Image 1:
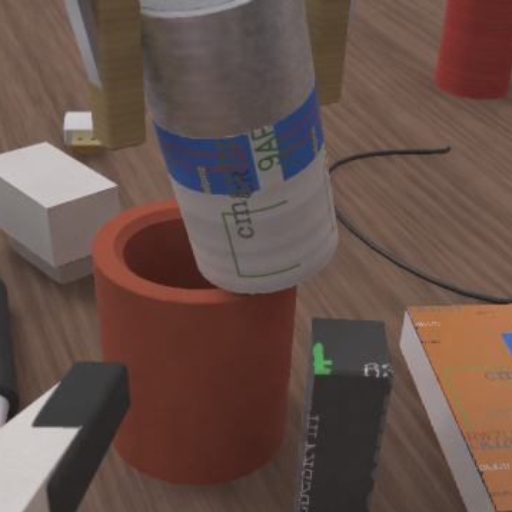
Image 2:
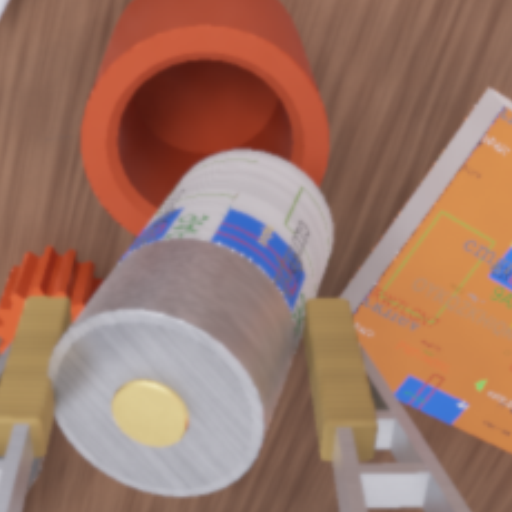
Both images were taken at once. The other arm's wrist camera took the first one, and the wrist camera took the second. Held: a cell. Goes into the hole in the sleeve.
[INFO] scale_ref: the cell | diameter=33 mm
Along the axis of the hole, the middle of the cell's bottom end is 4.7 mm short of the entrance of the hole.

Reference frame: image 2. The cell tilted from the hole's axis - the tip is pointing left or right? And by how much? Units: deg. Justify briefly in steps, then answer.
Tip at [250, 227]
50 mm back along its center line: [174, 368]
If it were straight, that would be at [263, 379]
The difference has a component of 88.7 px left
At about 6.6 px/mm, that's 88.7 / 6.6 = 13.4 mm
Its tail end leans asin(13.4 / 50) = 16° that way, so its tip points right
Answer: Right, 16°
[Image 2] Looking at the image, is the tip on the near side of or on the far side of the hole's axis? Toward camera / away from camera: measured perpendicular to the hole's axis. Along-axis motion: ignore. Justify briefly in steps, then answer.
Image 2: tip at [250, 227], hole at [205, 147]
Image 1: tip at [267, 246], hole at [197, 245]
Let g be the gap along the axis, d the offset away from image 2's camera, and s the offset to the right in image 2
s ≈ 8.2 mm
In image 2 it looks 15.8 mm out along the axis: 0.38 g + 0.92 d - 0.06 s = 15.8
In image 1 it looks 0.2 mm out along the axis: 0.87 g - 0.4 d + 0.29 s = 0.2
Solving: g = 4.7 mm, d = 15.8 mm
Answer: Far side
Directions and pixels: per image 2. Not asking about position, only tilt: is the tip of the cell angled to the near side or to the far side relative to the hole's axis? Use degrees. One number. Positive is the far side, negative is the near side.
2
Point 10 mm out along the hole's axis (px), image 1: [197, 206]
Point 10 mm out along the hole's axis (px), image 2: [205, 167]
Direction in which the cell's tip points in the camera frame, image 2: [0.30, -0.48, 0.82]
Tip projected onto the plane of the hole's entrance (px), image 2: [249, 217]
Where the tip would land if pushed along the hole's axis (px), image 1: [266, 263]
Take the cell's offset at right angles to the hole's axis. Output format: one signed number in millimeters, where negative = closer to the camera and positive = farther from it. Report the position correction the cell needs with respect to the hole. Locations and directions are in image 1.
7.2
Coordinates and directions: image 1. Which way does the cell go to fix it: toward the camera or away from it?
Away from the camera, 7.2 mm.
